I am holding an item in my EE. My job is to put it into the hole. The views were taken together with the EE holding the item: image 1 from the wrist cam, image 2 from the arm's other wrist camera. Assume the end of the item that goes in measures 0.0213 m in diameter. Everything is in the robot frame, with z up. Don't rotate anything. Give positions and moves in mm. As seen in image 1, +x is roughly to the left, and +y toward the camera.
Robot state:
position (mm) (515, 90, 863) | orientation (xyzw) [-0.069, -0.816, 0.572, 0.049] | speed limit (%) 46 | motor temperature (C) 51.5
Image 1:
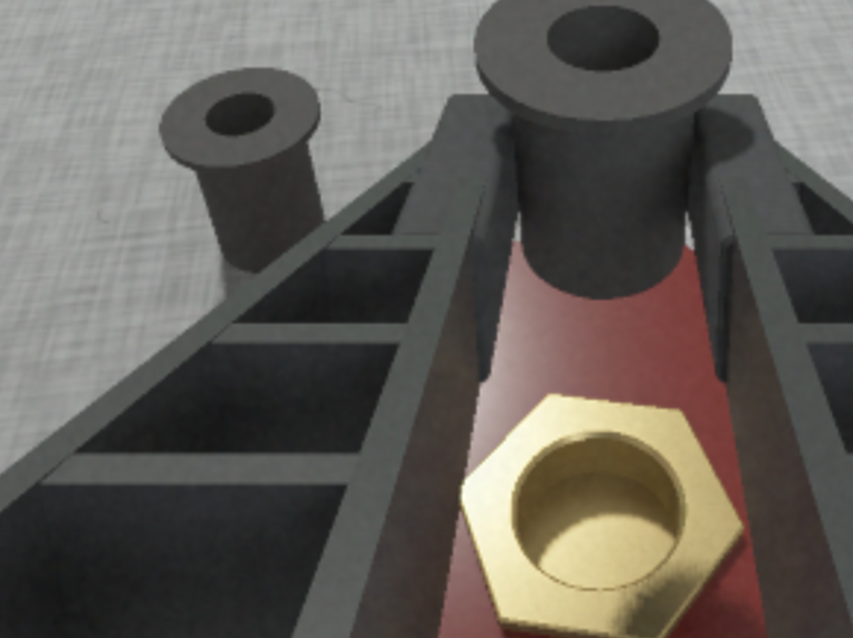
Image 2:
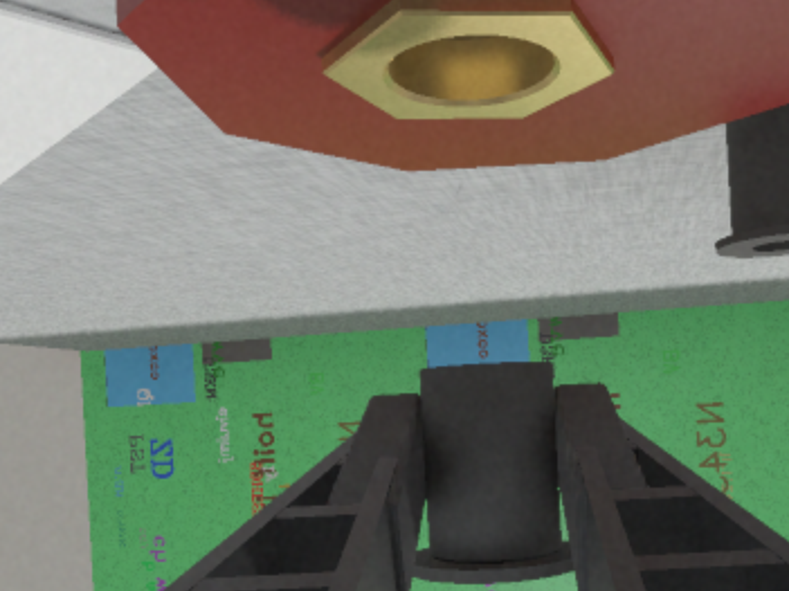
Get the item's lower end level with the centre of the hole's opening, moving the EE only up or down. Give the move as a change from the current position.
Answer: (0, 0, -41)

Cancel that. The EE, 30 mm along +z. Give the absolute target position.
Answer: (515, 90, 893)
